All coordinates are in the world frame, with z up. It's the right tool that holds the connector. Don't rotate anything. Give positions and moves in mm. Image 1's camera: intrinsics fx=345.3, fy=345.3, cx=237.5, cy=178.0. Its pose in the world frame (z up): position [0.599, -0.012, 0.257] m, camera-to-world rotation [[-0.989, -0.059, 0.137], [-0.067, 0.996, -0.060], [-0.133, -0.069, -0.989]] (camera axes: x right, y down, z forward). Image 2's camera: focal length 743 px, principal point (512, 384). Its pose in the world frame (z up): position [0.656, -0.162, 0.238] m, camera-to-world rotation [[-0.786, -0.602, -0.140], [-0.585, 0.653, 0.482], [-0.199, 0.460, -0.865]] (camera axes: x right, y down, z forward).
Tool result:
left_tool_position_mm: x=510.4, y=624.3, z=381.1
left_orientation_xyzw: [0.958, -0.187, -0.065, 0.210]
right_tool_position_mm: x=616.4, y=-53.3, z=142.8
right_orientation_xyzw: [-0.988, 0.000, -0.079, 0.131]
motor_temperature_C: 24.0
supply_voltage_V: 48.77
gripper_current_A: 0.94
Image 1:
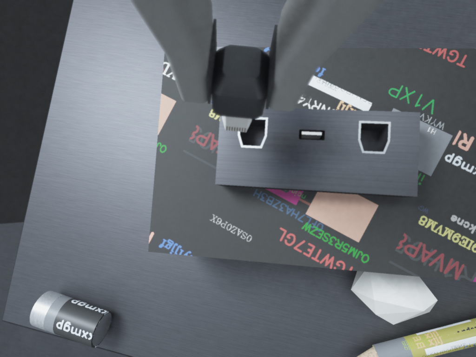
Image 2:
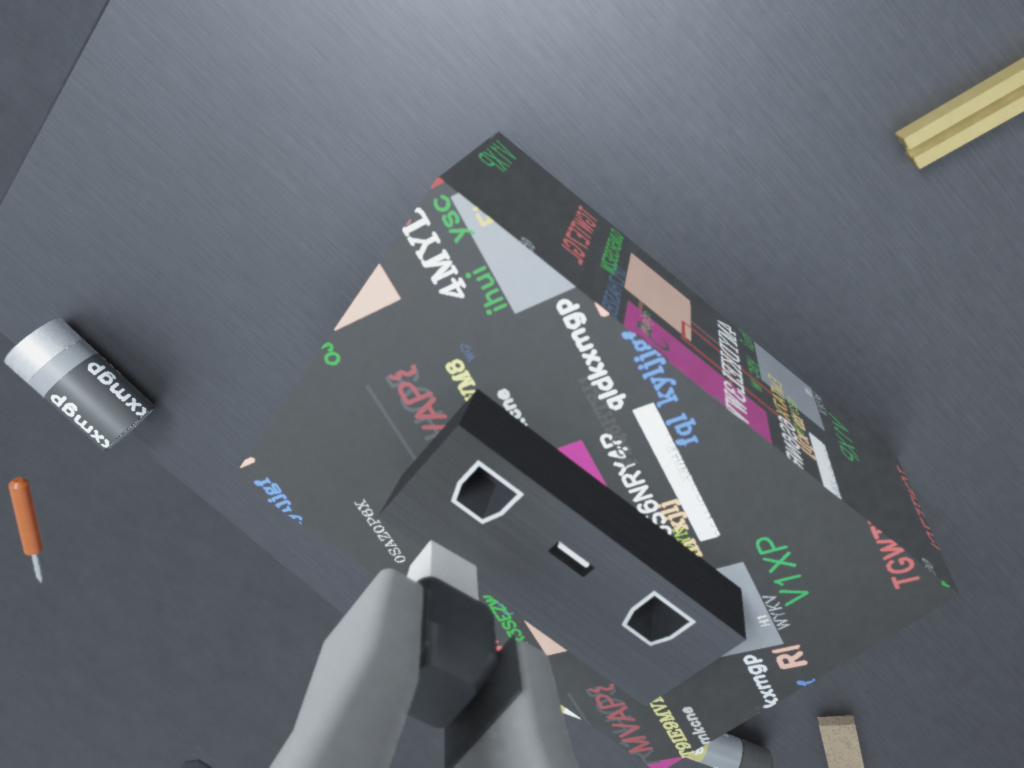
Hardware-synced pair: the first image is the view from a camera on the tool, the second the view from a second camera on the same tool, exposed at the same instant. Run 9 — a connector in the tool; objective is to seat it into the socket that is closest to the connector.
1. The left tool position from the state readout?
x=510.4, y=624.3, z=381.1
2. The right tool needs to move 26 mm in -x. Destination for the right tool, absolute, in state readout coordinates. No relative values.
x=590.4, y=-53.3, z=142.8
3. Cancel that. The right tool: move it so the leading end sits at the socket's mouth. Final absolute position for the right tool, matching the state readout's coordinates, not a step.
x=613.0, y=-53.7, z=110.5
